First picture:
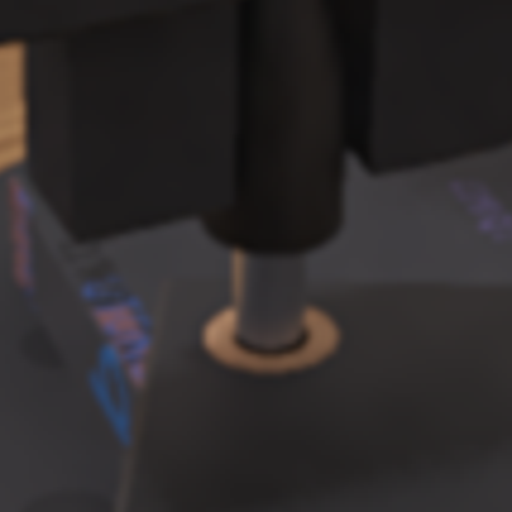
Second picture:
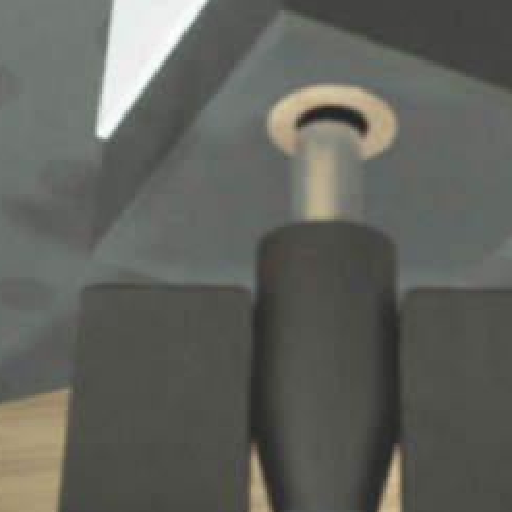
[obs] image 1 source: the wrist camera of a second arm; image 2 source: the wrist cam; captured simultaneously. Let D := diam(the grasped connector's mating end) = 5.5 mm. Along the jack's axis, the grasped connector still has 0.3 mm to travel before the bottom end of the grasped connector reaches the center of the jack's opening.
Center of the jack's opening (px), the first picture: [271, 336]
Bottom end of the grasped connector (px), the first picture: [268, 336]
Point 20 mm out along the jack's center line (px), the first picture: [267, 104]
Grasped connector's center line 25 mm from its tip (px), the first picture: [275, 53]
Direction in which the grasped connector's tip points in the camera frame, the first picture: [-0.02, 0.79, 0.61]
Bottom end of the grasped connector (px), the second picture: [327, 132]
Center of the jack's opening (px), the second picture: [332, 126]
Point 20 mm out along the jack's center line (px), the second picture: [331, 347]
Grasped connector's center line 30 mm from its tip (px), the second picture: [325, 498]
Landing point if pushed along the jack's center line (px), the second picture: [327, 129]
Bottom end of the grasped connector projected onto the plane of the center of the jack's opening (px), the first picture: [268, 339]
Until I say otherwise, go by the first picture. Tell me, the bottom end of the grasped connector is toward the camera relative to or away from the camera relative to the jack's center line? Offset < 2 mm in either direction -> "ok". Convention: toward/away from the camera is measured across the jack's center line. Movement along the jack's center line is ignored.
ok
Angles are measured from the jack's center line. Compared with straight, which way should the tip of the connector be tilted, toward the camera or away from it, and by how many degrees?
Toward the camera, 4°
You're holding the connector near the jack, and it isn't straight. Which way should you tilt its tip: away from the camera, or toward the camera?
toward
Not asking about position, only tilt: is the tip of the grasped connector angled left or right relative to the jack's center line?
Left
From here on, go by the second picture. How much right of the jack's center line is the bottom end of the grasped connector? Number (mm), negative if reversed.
-0.4
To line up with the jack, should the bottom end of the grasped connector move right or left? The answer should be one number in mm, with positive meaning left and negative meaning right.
-0.4
